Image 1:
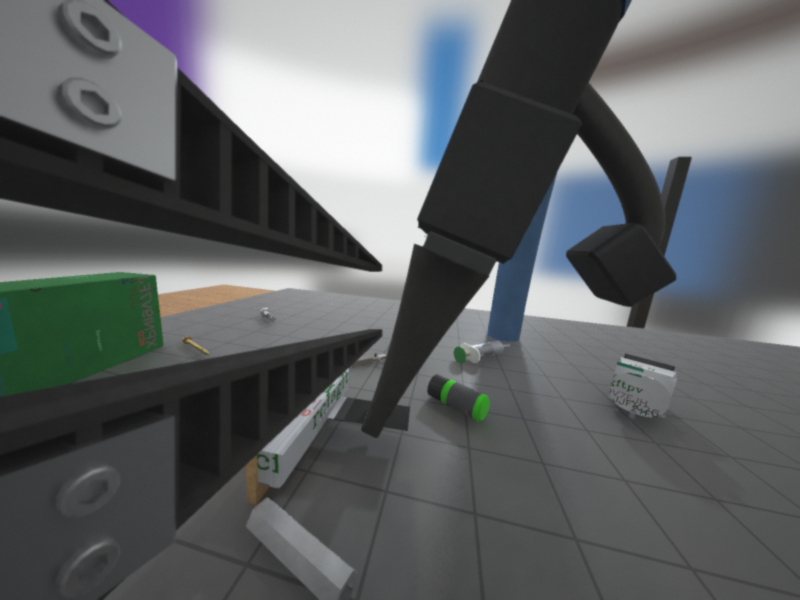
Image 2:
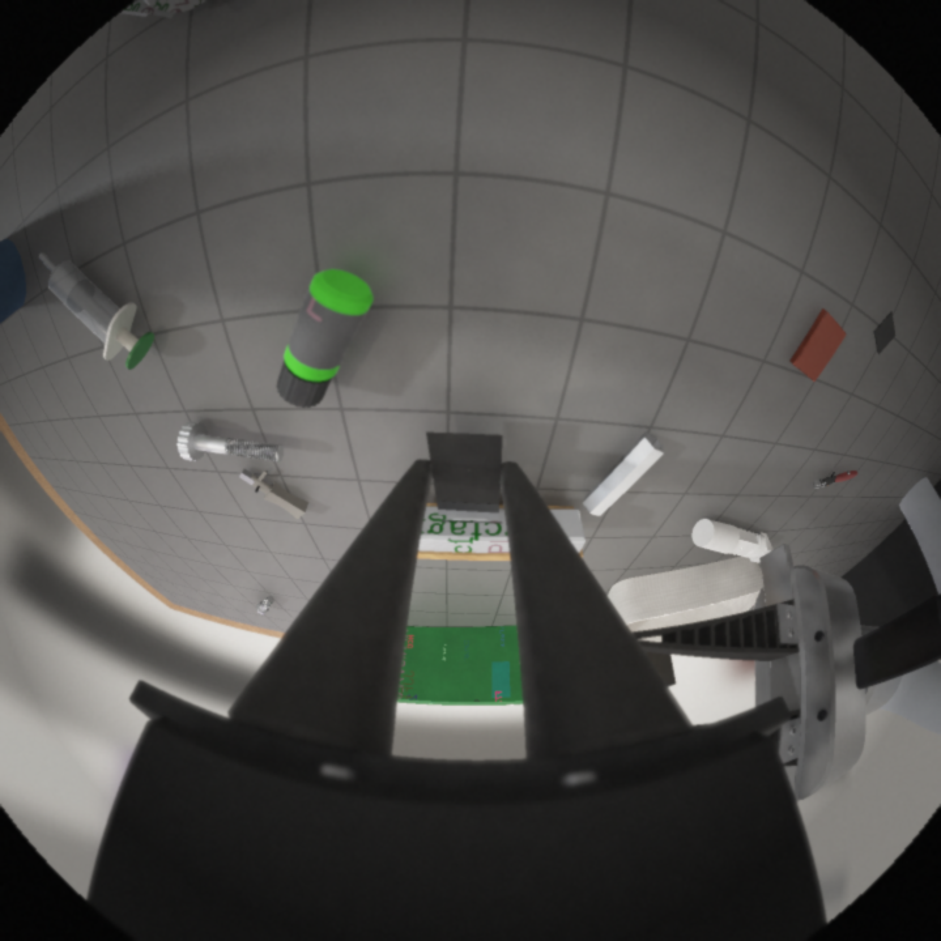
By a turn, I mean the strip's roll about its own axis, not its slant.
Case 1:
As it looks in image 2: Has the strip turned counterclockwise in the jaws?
No
